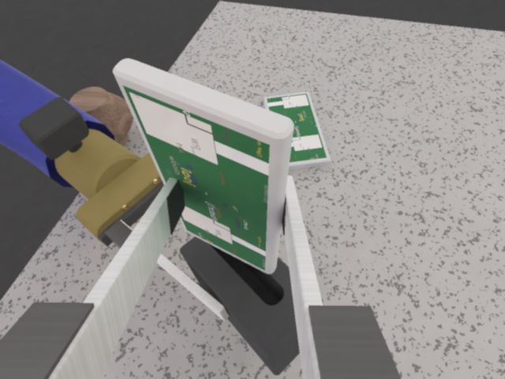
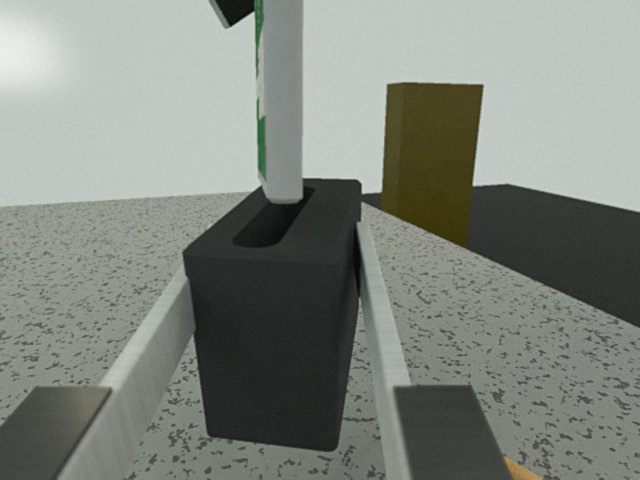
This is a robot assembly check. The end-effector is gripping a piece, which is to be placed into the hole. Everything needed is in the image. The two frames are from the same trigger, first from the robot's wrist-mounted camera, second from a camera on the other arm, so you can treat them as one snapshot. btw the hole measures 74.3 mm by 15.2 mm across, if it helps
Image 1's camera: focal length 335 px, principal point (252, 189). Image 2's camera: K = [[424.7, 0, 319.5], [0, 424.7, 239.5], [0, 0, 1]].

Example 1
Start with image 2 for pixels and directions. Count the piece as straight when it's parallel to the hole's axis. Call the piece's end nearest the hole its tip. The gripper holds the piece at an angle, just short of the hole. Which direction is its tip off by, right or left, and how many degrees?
Left, 2 degrees
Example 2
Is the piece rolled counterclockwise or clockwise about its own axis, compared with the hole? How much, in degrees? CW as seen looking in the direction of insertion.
Counterclockwise, 20°
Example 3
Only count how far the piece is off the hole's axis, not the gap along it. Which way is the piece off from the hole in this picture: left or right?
left
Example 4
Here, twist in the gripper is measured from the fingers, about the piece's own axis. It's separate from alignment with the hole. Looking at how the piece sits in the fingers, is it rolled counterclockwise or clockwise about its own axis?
Clockwise
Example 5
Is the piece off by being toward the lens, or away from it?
Toward the lens, 9.7 mm.
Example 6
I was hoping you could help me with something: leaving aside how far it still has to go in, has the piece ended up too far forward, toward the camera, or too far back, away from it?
forward
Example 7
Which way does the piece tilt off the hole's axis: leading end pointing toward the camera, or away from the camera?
Toward
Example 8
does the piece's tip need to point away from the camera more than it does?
yes
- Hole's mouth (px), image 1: (241, 262)
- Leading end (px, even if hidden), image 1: (228, 246)
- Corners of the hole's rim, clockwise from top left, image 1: (201, 235), (217, 222), (288, 293), (271, 309)
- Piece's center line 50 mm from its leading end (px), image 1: (221, 211)
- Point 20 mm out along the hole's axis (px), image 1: (237, 248)
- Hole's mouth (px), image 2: (281, 210)
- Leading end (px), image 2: (275, 188)
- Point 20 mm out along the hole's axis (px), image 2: (278, 156)
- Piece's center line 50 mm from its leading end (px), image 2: (274, 29)
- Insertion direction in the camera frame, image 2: [0.01, 0.93, 0.36]
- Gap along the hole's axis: 10.7 mm
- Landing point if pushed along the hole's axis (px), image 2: (277, 218)
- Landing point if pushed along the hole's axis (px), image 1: (231, 253)
